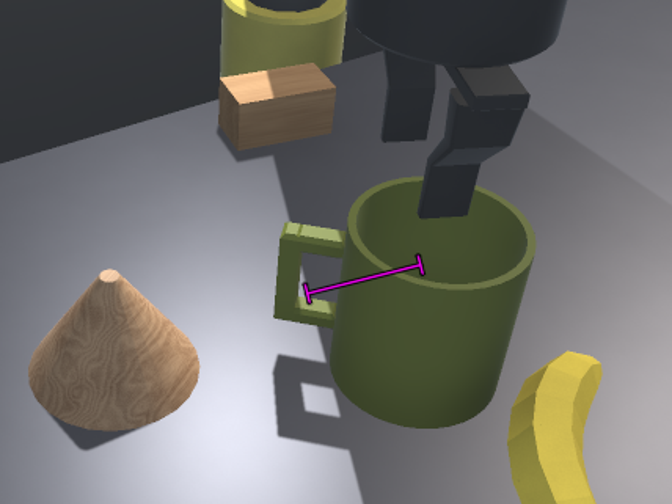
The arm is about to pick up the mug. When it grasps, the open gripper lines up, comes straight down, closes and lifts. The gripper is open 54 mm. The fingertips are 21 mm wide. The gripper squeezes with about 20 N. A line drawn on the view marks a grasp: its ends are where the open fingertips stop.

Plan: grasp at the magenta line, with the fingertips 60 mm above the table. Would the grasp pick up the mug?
Yes
